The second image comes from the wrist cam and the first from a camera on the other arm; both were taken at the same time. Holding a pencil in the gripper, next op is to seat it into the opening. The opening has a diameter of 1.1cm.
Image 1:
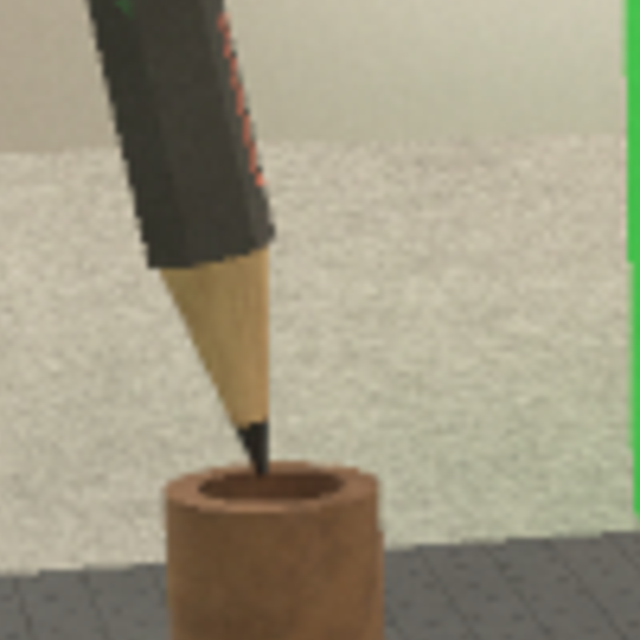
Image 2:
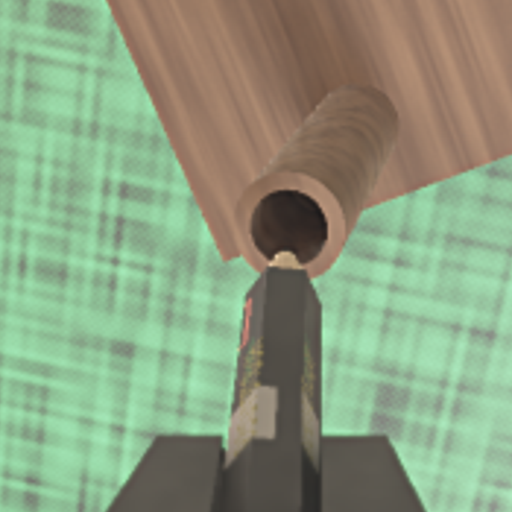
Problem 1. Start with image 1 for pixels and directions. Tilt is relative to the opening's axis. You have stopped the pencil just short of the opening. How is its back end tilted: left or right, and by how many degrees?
Left, 10°
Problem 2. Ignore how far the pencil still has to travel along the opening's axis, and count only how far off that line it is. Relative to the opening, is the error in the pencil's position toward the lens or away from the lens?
Away from the lens
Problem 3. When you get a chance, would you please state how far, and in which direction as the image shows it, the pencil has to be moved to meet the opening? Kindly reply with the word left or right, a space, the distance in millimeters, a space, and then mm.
right 0.7 mm
